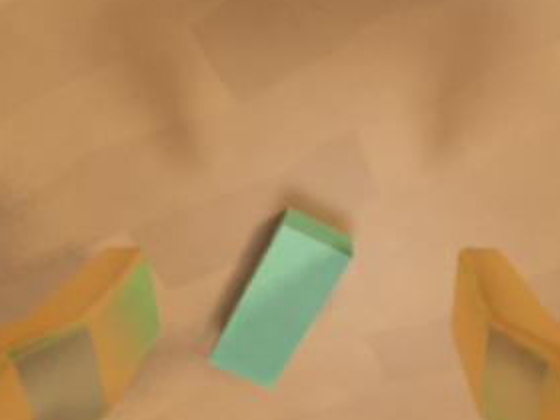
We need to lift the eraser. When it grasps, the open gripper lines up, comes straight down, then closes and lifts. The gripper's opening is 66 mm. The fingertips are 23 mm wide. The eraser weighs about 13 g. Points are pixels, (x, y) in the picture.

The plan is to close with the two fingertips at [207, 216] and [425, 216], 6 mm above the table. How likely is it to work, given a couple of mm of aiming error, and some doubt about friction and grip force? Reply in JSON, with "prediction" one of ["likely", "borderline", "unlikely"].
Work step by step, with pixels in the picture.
Way in: clear.
The fingers overlap it by 7 mm from their tips.
They only catch its edge, so the first finger pushes it aside.
Answer: {"prediction": "unlikely"}
